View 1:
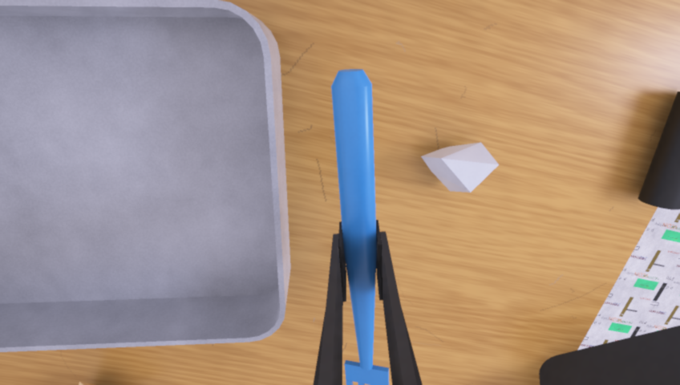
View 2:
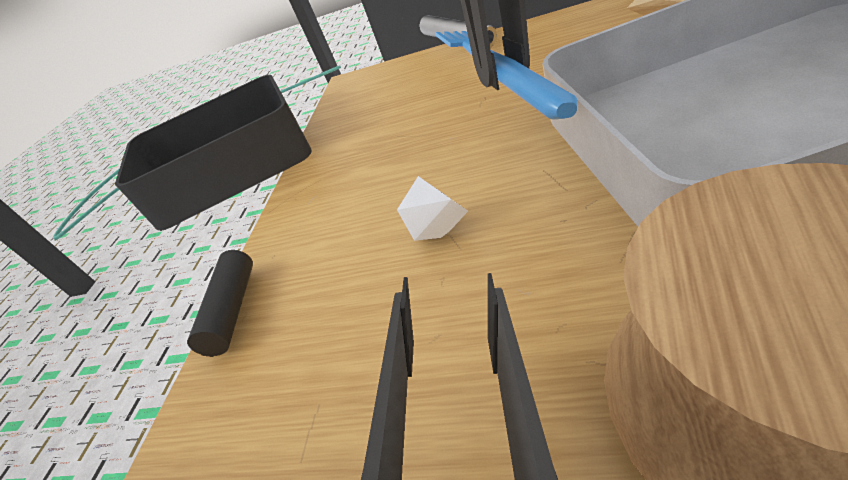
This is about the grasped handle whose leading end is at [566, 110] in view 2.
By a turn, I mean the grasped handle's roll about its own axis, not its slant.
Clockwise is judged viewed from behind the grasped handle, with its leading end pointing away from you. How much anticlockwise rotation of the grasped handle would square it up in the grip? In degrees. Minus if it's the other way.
-14
